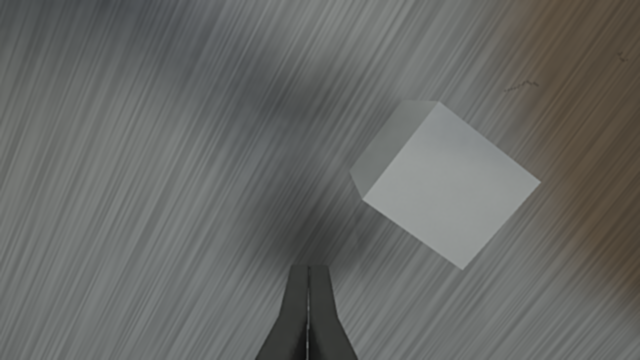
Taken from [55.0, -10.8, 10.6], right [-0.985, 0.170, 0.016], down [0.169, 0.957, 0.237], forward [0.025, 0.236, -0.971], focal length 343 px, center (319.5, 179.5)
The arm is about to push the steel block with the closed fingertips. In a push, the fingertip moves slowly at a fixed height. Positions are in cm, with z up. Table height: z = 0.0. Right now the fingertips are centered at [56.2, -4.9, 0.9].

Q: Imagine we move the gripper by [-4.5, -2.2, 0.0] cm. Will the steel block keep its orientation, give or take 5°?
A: No

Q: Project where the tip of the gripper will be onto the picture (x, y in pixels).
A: [445, 202]

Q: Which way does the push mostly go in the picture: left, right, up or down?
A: right

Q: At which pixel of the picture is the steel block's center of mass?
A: [429, 175]

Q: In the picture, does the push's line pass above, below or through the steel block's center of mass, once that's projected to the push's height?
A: Below it
